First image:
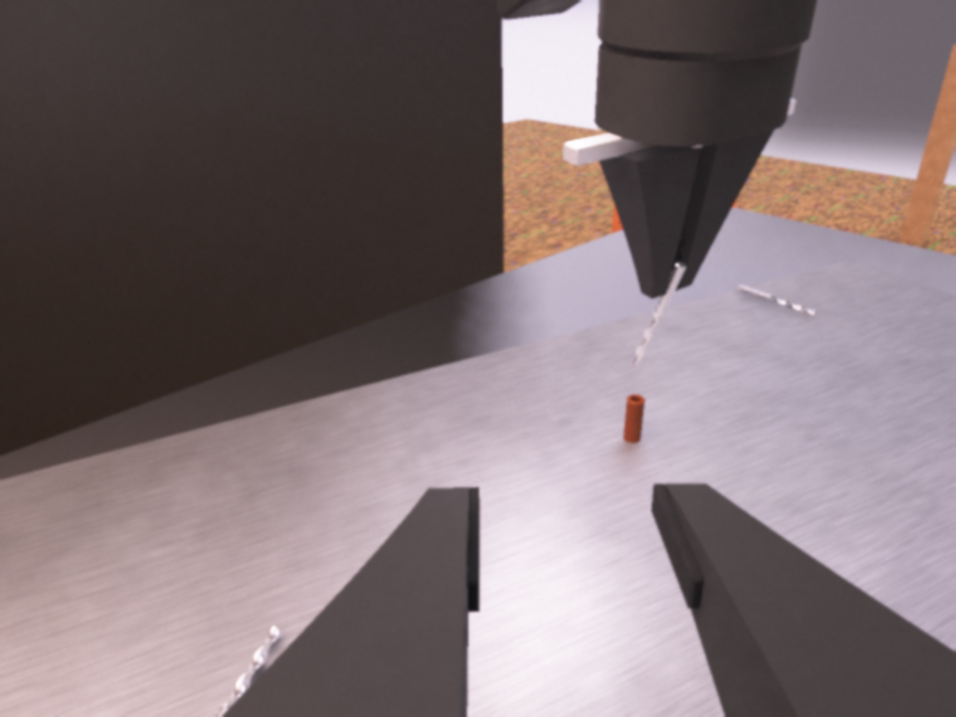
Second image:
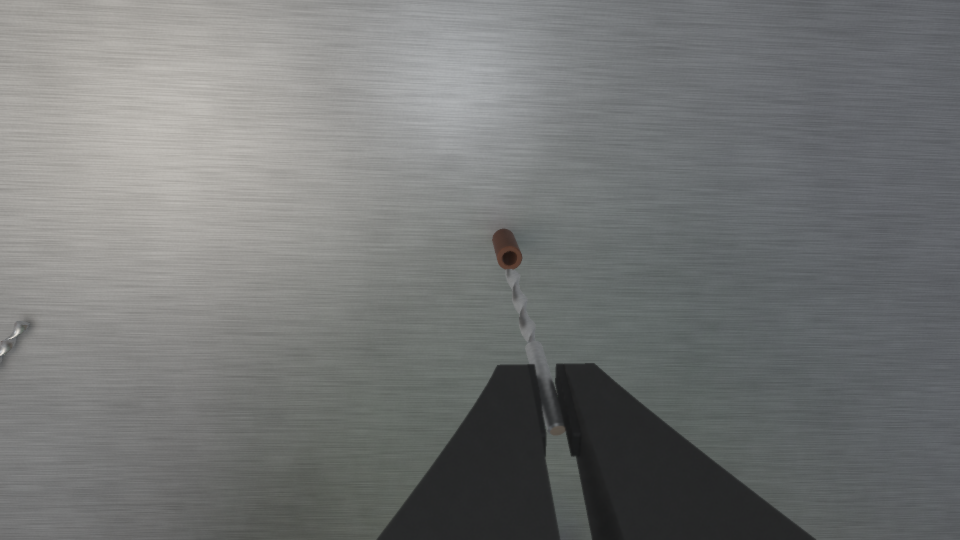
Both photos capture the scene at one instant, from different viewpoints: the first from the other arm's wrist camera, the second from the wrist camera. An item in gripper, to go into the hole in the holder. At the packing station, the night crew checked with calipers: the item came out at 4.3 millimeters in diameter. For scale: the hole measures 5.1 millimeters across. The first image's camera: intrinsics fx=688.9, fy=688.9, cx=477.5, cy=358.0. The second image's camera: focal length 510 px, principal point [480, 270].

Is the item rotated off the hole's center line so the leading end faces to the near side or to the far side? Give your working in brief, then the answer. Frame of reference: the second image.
Leading end at [511, 271]
50 mm back along its center line: [550, 405]
If it were straight, that would be at [537, 352]
The difference has a component of 60.9 px to the far side
At about 3.92 px/mm, that's 60.9 / 3.92 = 15.5 mm
Its rear end leans asin(15.5 / 50) = 18° that way, so its leading end points to the near side
Answer: near side

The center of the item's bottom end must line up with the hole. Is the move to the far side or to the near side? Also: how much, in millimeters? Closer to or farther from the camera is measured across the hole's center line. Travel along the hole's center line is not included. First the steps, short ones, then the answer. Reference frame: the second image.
The second image: leading end at [511, 271], hole at [509, 258]
The first image: leading end at [634, 364], hole at [636, 398]
Let g be the gap along the axis, d the offset away from the second image's camera, and s the offset to the right in the second image
s ≈ -0.8 mm
In the second image it looks 4.1 mm out along the axis: 0.33 g + 0.94 d + 0.01 s = 4.1
In the first image it looks 15.6 mm out along the axis: 0.85 g - 0.25 d + 0.46 s = 15.6
Solving: g = 18.2 mm, d = -2.0 mm
Answer: far side, 2.0 mm

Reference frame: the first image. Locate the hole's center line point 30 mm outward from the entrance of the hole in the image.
[641, 342]

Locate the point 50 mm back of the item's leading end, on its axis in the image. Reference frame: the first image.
[675, 278]

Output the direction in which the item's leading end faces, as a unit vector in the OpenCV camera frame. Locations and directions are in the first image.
[-0.19, 0.73, 0.66]

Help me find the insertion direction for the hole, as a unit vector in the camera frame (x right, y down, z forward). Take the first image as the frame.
[0.02, 0.88, 0.48]

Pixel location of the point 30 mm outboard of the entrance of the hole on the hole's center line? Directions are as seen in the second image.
[521, 291]

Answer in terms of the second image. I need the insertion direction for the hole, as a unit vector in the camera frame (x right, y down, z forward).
[-0.05, -0.34, 0.94]

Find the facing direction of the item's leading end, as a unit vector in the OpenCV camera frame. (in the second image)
[-0.13, -0.60, 0.79]

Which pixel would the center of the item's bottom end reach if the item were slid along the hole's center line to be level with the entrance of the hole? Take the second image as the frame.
[505, 253]

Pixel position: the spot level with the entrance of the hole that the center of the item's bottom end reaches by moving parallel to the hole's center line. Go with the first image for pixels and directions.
[631, 397]
